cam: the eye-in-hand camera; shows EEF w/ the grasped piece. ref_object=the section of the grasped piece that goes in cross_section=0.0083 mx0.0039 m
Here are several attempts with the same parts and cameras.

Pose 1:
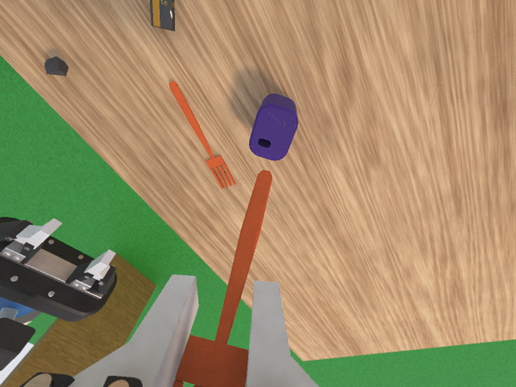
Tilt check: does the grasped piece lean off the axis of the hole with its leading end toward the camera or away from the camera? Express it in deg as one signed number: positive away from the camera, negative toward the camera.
-12
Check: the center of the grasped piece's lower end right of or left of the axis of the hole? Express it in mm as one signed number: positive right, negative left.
4.9
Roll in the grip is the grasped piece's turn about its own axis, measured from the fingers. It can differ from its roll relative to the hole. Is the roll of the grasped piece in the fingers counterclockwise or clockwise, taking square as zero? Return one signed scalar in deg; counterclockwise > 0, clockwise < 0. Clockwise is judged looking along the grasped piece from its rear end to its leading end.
-3
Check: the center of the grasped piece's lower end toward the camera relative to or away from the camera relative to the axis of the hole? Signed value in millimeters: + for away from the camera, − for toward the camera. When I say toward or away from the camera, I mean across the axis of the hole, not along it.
-7.4
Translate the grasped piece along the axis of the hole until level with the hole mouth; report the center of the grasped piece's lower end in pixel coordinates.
(272, 135)

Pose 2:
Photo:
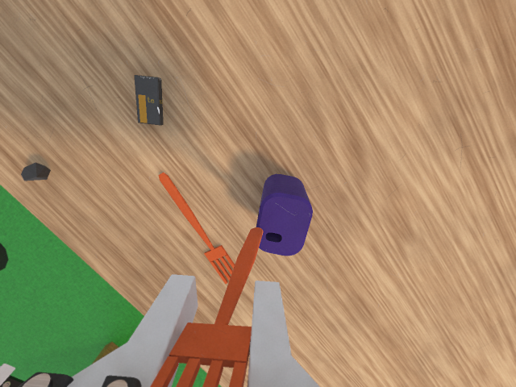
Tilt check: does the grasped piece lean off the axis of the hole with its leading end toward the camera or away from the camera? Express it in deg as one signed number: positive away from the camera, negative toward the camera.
10
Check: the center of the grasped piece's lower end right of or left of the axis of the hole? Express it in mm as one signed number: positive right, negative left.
-10.8
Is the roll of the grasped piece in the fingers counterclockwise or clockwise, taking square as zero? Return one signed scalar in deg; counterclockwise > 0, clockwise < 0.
6
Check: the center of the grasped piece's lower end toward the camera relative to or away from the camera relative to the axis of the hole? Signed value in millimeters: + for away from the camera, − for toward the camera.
-5.0
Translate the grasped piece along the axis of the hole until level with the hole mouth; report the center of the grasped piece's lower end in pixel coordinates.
(257, 229)

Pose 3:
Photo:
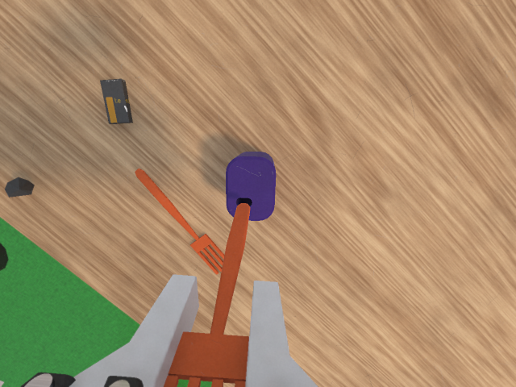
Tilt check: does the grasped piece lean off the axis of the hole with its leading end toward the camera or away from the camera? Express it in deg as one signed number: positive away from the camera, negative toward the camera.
-9
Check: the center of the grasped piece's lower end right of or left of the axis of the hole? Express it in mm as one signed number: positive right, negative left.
0.6
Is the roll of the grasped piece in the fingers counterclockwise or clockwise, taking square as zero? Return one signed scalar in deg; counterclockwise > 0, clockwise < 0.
0
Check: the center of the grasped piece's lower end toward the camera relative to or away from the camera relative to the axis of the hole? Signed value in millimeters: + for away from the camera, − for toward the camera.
-1.6
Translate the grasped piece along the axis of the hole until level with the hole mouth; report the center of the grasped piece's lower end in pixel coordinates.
(245, 200)

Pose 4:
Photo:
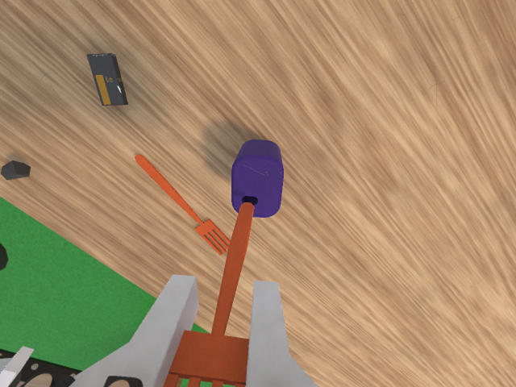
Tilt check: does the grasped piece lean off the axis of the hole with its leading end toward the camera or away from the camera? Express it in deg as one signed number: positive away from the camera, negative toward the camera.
0
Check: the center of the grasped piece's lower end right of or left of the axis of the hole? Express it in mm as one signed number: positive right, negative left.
-0.7
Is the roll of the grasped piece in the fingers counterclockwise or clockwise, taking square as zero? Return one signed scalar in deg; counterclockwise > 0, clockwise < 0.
-3
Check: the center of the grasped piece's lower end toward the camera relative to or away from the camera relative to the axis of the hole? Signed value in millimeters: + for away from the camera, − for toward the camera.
-1.3
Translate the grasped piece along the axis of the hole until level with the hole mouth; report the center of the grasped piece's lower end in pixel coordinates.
(249, 198)
